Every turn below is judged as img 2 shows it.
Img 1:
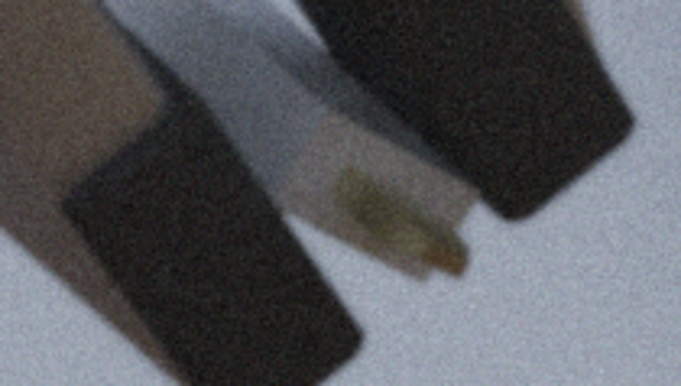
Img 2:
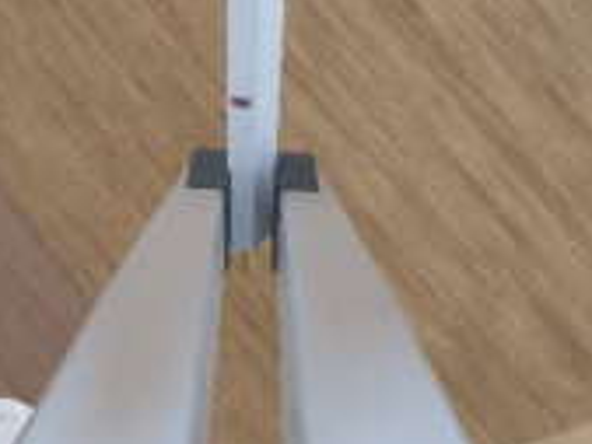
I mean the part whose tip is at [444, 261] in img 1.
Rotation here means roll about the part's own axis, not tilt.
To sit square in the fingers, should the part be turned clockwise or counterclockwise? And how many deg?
Counterclockwise, 23°
